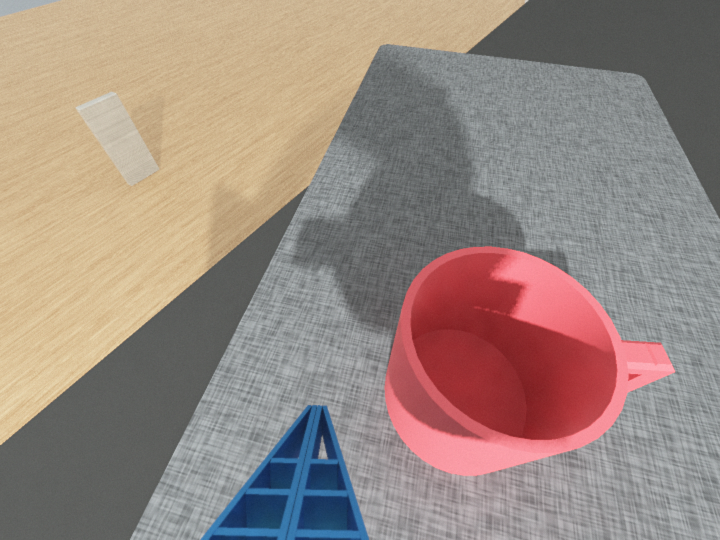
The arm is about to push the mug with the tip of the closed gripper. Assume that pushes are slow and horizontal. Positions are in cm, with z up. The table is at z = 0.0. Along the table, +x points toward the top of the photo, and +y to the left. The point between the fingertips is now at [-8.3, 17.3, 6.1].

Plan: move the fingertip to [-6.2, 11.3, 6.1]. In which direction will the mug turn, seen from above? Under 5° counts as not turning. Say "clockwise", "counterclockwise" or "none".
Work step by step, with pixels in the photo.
The push goes from [317, 420] to [471, 363].
In the photo, it goes mostly right.
The center of mass is at [485, 373]. Projected to the push's height, it's at [507, 350].
The push's line passes through the center of mass.
Pushing right, through the center of mass, slides it with almost no turn.
Answer: none

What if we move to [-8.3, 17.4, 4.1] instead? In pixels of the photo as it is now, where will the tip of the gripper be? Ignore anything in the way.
[320, 430]

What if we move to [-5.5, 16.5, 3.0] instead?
[343, 372]

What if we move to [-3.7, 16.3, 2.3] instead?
[349, 343]

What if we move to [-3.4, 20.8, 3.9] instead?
[259, 323]

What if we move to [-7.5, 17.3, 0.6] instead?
[327, 426]

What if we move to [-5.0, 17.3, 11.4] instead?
[309, 258]

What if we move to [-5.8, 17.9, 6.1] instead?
[306, 354]

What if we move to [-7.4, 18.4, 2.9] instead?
[301, 413]
